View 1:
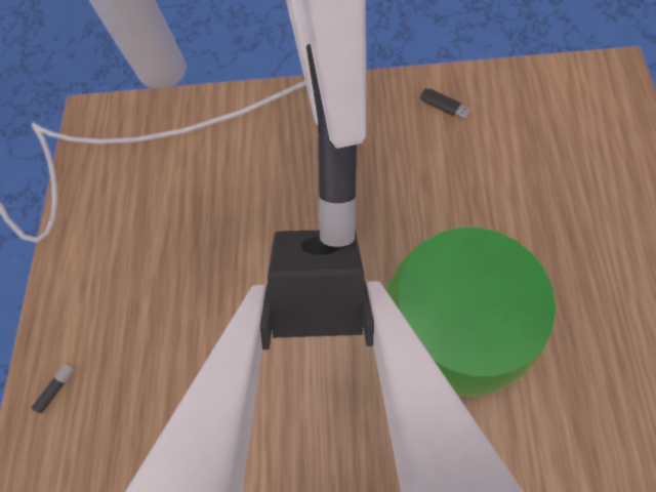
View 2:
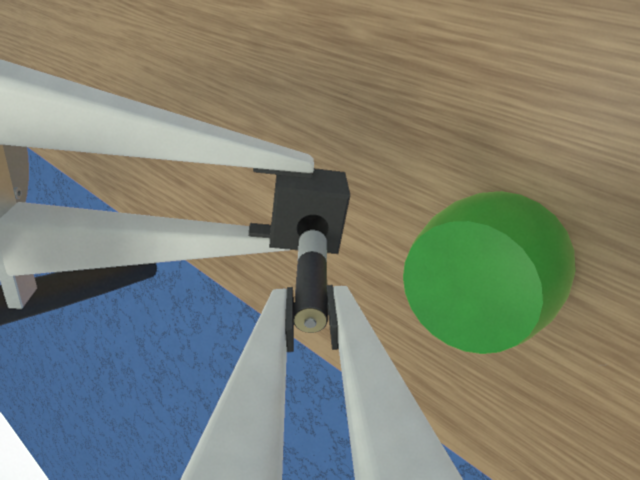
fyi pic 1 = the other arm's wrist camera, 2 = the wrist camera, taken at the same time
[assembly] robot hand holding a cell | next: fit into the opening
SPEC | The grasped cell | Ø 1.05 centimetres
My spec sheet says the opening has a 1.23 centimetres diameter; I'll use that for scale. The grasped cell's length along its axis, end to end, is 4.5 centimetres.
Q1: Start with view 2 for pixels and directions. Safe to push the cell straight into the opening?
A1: Not yet. Tilt the cell's rear end 3 degrees to the right, pivoting on its tip. Shift the cell 5 mm toward the viewer. Then push it straight in.
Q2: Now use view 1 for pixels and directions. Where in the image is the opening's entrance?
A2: (321, 245)
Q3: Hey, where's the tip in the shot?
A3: (337, 238)
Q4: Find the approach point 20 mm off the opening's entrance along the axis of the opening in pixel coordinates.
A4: (319, 182)
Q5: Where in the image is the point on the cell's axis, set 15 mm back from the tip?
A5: (337, 193)
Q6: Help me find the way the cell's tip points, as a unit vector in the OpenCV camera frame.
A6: [0.01, 0.86, 0.51]
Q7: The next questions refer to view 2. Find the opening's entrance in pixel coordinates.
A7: (312, 228)
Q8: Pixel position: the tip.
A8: (312, 241)
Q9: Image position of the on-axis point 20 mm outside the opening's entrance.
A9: (314, 258)
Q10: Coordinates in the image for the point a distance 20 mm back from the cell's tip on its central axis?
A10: (311, 272)
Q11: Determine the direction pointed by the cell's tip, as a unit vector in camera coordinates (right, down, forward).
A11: [0.00, -0.53, 0.85]
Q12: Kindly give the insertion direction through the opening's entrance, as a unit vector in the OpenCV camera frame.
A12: [-0.05, -0.53, 0.84]
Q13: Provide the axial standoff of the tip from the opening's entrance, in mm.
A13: 2
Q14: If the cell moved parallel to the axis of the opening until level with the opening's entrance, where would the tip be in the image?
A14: (312, 239)
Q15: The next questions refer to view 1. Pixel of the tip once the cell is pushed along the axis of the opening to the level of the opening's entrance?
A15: (337, 243)
